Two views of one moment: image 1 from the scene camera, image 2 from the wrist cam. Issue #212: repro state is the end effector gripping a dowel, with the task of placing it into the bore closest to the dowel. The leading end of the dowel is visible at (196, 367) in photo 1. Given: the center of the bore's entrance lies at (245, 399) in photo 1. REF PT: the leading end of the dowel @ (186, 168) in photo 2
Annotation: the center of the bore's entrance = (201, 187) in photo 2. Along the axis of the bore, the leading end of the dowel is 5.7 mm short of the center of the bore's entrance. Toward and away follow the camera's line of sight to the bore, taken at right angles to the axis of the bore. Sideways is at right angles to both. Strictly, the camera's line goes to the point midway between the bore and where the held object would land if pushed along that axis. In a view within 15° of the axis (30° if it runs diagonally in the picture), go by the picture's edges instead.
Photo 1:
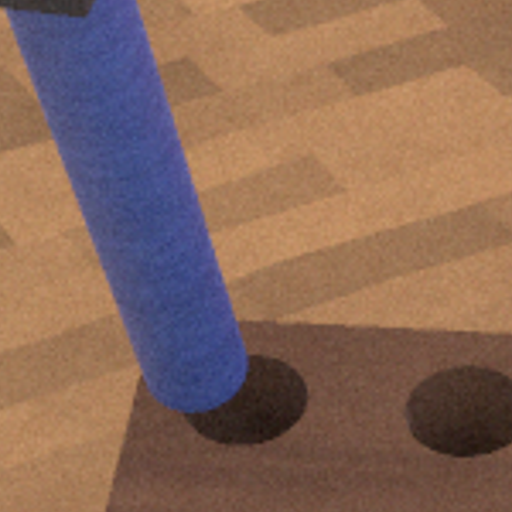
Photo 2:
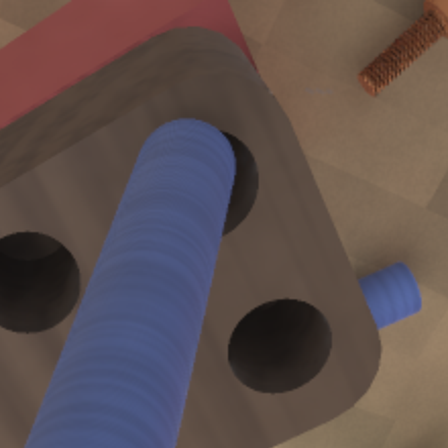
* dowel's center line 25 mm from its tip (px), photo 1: (156, 252)
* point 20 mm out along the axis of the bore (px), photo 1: (229, 278)
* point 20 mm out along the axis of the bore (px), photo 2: (223, 243)
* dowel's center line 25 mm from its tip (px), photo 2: (158, 260)
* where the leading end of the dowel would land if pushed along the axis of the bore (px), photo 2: (180, 154)
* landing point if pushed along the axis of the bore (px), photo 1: (201, 400)
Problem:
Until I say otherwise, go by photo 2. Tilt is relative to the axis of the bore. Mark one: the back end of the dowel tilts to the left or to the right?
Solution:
left
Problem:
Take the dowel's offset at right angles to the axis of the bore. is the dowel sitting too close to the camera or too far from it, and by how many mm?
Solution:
too close to the camera, 5.1 mm
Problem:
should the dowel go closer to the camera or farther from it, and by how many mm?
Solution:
farther from the camera, 5.1 mm
